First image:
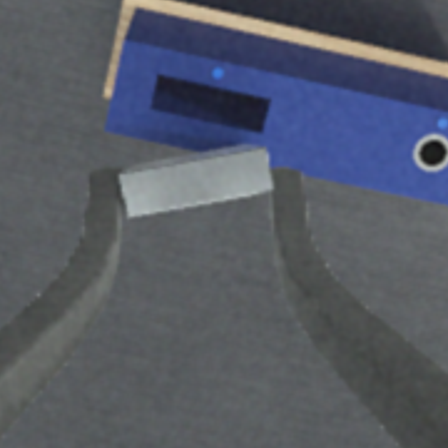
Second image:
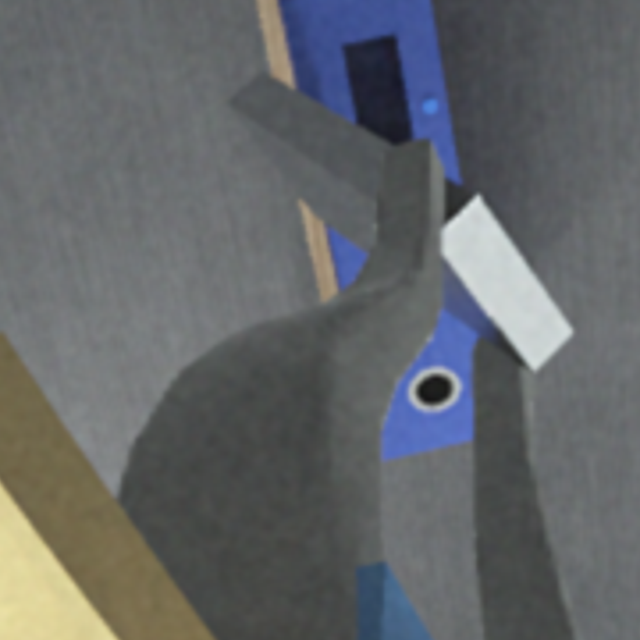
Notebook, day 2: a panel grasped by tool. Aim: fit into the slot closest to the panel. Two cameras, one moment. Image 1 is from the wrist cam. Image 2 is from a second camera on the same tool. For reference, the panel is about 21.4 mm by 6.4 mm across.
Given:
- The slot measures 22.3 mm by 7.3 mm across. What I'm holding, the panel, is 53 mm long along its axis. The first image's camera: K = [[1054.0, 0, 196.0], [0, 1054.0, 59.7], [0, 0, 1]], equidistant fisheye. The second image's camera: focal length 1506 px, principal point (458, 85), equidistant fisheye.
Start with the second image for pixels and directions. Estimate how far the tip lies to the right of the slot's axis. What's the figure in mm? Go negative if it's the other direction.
-13.0

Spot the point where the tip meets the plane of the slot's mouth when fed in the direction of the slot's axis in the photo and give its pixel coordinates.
(286, 137)

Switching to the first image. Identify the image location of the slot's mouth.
(210, 104)

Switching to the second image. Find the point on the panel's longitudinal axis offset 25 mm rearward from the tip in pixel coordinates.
(377, 203)

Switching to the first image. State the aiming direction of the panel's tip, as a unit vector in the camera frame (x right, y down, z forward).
[0.00, 0.07, 1.00]

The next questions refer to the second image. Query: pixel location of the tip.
(288, 144)

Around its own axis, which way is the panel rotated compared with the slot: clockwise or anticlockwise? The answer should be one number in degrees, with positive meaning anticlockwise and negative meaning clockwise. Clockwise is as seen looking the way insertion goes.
23

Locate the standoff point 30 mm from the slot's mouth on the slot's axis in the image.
(422, 218)

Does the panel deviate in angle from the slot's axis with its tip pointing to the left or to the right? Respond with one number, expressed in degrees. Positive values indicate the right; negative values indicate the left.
-20

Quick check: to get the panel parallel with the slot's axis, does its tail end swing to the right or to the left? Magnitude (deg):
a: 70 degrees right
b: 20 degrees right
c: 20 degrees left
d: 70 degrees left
c

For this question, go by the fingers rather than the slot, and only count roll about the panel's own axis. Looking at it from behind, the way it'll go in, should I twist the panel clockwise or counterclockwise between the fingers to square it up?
clockwise

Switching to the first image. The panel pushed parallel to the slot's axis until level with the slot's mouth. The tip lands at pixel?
(195, 165)

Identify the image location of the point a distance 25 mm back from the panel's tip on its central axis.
(195, 175)

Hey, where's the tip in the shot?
(195, 170)

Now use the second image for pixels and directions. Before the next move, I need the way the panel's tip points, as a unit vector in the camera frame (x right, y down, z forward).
[-0.51, -0.24, 0.83]

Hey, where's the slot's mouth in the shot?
(382, 115)

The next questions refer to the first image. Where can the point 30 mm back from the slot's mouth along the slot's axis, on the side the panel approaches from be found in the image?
(207, 161)
